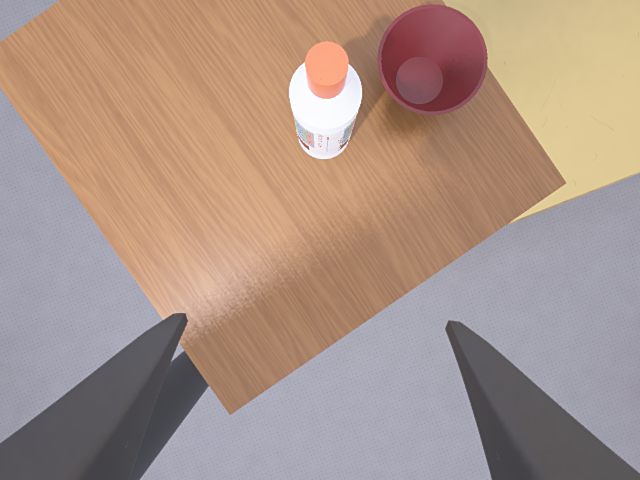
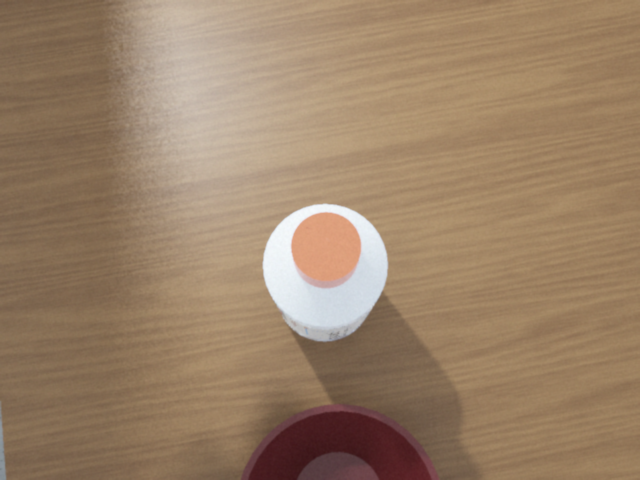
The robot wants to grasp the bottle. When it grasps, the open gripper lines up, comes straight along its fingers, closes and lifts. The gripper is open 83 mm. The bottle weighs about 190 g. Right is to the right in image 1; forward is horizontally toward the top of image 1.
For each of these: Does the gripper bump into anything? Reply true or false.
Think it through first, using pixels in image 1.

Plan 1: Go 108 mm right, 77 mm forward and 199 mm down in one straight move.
Path of the gripper's tip: (316, 320) to (430, 184)
Height above the table: 232 mm to 33 mm
Nothing is in the way.
Answer: false
